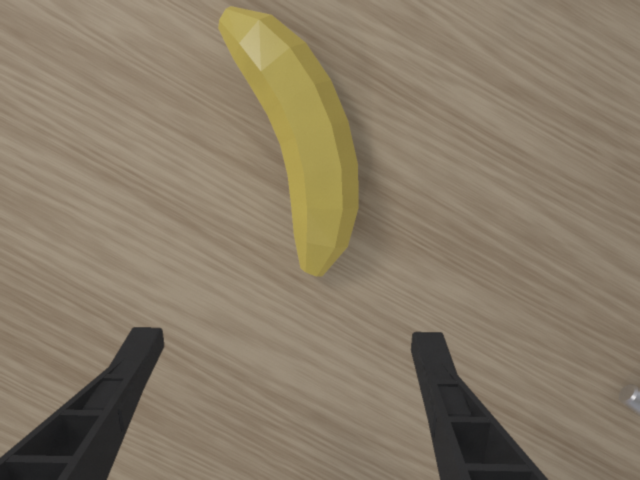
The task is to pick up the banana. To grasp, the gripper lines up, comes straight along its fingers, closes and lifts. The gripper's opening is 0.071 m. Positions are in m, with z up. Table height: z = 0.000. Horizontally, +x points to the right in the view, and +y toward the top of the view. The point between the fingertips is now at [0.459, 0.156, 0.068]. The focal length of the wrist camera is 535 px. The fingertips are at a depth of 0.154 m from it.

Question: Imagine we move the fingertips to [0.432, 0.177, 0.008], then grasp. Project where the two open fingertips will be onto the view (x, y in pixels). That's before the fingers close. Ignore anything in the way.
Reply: [139, 235] and [320, 238]

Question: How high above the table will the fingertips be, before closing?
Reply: 0.008 m

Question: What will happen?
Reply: A finger hits the banana on the way in.
